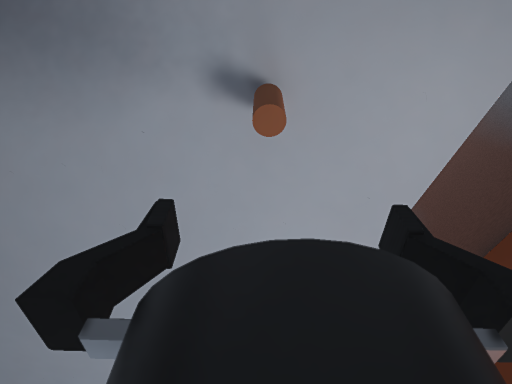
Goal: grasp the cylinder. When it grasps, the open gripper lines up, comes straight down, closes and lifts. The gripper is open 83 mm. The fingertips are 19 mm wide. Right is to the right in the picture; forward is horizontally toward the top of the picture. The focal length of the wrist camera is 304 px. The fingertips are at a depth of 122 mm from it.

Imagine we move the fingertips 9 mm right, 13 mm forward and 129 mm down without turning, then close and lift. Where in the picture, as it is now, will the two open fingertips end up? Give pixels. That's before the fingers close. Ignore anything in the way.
(227, 92) and (341, 95)

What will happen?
It's held firmly, and lifts cleanly.

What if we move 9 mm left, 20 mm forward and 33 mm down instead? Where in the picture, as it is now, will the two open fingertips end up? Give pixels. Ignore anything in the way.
(167, 140) and (350, 145)

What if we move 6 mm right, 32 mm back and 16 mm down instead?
(205, 249) and (370, 253)

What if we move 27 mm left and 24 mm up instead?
(81, 265) and (326, 271)

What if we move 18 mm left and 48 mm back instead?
(154, 295) and (323, 299)

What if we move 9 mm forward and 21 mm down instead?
(186, 174) and (372, 179)

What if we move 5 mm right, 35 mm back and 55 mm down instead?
(215, 207) and (349, 210)

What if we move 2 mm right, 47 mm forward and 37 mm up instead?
(116, 164) and (507, 173)
